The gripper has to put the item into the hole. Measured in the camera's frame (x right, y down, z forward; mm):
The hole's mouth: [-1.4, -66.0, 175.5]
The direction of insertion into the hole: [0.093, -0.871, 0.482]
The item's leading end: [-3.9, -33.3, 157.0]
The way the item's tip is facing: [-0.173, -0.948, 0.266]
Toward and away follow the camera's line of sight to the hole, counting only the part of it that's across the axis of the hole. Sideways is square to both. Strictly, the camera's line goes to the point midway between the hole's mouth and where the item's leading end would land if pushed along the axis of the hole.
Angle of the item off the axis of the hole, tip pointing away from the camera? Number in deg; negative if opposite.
-12

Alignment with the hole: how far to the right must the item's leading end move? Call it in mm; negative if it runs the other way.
-1.0

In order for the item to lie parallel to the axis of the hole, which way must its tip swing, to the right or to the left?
right

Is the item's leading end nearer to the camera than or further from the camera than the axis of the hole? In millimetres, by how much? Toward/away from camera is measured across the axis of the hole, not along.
0.4 mm nearer
